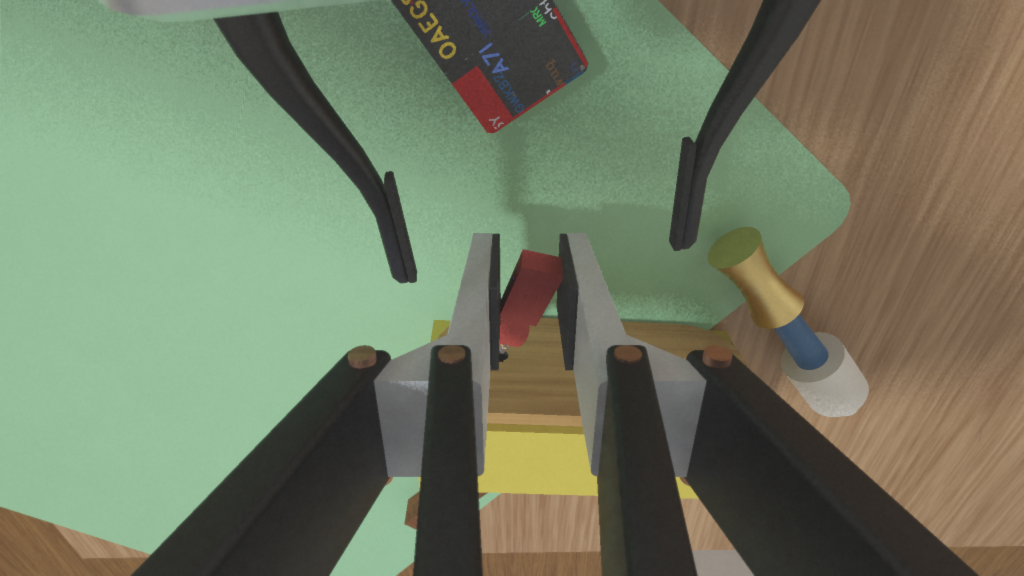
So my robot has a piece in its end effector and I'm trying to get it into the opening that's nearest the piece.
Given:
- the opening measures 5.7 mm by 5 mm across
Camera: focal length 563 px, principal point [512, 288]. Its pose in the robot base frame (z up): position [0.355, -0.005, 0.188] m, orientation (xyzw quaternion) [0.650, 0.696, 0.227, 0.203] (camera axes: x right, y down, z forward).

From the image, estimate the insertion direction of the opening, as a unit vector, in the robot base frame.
[1.00, 0.01, 0.00]
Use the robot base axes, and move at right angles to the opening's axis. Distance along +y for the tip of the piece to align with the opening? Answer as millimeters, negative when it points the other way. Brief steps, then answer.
Move right ≈ -0.3 mm, along [-0.01, 1.00, 0.05]
Move farther from the camera ≈ 3.1 mm, along [0.00, 0.05, -1.00]
y: -0.3 × 1.0 + 3.1 × 0.05 = -0.1 mm
Final answer: -0.1
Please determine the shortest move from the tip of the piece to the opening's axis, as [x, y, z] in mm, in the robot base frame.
[0.0, -0.2, -3.1]
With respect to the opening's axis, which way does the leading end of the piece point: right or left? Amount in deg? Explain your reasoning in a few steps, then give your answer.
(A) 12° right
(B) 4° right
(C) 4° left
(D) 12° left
Leading end at [502, 345]
30 mm back along its center line: [529, 291]
If it were straight, that would be at [508, 263]
The difference has a component of 22.2 px right
At about 3.71 px/mm, that's 22.2 / 3.71 = 6.0 mm
Its back end leans asin(6.0 / 30) = 12° that way, so its leading end points left
Final answer: D
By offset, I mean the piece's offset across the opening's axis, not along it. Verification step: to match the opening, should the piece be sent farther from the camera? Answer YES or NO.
YES
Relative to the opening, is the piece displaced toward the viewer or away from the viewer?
Toward the viewer
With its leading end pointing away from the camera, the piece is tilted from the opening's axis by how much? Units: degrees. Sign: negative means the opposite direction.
19
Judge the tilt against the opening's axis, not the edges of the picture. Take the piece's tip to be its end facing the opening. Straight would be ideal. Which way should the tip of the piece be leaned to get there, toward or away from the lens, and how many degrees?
Toward the lens, 19°
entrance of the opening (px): [500, 355]
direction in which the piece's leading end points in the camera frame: [-0.25, 0.56, 0.79]
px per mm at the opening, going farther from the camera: 2.1
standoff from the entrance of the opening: 6.9 mm
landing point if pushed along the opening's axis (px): [501, 362]
